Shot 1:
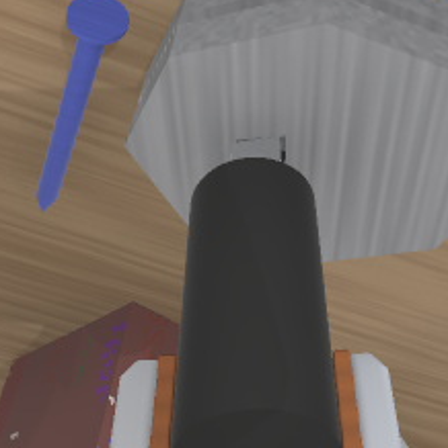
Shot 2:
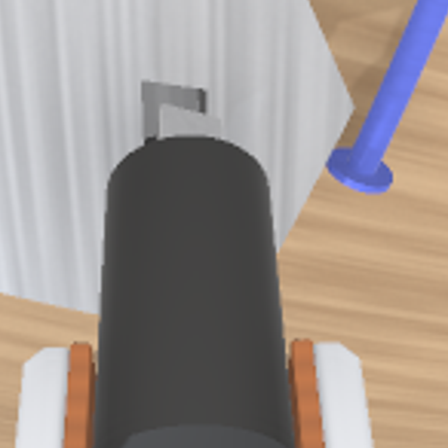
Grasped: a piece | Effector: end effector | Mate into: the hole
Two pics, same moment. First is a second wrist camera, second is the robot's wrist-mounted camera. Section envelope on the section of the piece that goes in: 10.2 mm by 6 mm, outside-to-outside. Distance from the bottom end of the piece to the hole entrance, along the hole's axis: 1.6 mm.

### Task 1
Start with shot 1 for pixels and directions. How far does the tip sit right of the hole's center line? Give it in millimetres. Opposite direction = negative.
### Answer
-1

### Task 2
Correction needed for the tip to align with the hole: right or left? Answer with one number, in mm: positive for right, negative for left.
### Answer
+1

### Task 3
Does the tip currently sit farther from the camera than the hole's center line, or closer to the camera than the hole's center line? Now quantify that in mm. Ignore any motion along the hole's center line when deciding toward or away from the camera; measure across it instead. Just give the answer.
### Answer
closer, 1 mm

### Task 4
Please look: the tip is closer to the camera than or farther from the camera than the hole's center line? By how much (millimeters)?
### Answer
closer, 1 mm

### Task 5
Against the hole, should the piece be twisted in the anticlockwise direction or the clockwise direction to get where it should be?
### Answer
anticlockwise

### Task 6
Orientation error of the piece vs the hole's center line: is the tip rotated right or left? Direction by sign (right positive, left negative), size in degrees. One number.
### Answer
-6.3

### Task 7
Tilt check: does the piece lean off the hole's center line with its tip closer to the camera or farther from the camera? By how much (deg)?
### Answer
farther, 11.7°
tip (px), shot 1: [252, 163]
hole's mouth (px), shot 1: [261, 159]
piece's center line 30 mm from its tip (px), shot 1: [255, 381]
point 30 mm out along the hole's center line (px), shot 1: [229, 398]
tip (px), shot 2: [186, 140]
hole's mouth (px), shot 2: [174, 123]
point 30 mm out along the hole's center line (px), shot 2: [226, 325]
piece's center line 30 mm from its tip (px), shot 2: [192, 394]
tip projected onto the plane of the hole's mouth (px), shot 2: [184, 131]
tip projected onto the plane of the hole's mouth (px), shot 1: [253, 153]

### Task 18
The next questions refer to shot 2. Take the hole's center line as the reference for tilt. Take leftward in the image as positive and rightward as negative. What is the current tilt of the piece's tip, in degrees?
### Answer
-9.2°

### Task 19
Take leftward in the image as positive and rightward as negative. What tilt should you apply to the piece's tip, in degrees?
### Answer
9.2°
